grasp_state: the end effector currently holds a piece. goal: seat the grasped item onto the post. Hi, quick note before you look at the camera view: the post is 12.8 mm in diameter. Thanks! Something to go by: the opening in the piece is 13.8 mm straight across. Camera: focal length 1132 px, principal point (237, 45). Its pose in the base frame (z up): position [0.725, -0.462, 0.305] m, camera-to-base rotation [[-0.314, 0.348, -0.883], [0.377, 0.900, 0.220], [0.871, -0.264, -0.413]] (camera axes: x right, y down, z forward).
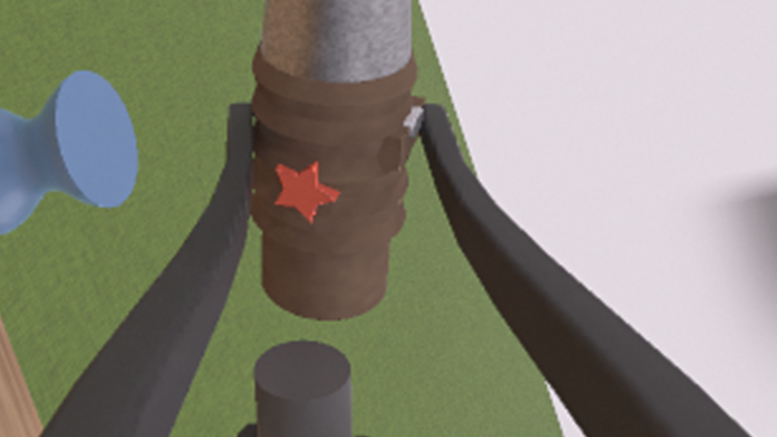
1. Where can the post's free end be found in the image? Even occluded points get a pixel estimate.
(302, 369)
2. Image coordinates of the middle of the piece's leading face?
(323, 281)
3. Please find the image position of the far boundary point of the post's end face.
(301, 340)
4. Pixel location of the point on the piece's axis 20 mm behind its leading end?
(329, 161)
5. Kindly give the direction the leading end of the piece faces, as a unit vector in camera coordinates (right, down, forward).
[-0.01, 0.91, 0.42]
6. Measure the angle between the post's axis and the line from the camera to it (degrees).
54
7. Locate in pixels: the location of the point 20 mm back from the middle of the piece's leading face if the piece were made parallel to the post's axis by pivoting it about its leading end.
(319, 156)
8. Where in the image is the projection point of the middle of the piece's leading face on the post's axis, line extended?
(301, 350)
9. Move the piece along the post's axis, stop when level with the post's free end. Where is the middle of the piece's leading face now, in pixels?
(324, 299)
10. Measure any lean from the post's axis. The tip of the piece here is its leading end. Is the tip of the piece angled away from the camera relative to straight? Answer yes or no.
yes
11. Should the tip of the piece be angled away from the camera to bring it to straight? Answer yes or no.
no
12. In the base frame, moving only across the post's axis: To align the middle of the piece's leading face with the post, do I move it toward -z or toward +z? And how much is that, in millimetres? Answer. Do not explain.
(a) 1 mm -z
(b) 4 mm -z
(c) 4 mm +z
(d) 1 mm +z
d
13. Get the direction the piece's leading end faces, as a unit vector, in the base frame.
[-0.06, 0.90, -0.42]
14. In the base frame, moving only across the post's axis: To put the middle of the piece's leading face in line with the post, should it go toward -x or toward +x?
+x
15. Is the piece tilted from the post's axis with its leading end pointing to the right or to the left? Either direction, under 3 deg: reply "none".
left
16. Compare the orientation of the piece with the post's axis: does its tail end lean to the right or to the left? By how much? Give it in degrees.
4 deg right
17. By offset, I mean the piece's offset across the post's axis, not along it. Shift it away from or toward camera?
Toward
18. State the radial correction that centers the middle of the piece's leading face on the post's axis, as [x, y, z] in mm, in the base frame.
[16.5, 0.4, 1.1]
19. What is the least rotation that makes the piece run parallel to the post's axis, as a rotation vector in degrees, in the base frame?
[5, -1, -3]
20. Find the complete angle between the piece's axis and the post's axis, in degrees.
6
